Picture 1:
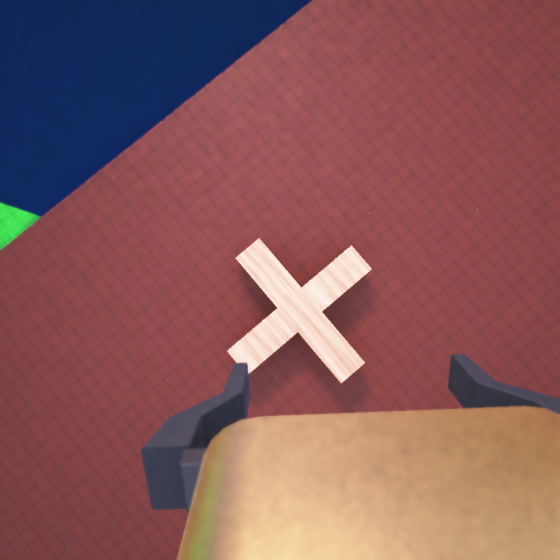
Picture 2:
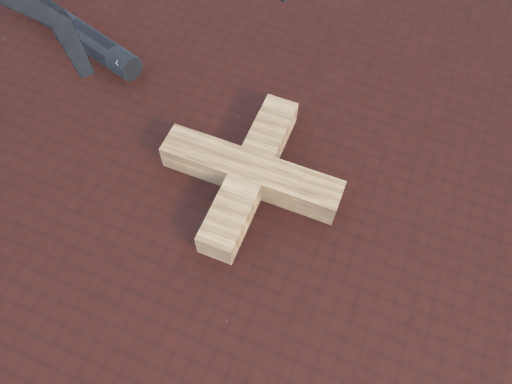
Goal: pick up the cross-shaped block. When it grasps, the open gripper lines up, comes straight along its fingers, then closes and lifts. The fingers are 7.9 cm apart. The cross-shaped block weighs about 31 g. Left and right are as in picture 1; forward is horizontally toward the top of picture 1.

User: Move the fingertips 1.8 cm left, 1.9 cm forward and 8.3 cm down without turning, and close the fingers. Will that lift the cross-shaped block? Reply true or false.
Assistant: true

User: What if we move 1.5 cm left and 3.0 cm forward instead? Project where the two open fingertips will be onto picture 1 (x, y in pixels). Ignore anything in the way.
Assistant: (211, 304) and (409, 296)

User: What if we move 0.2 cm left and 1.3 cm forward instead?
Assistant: (243, 345) and (442, 337)
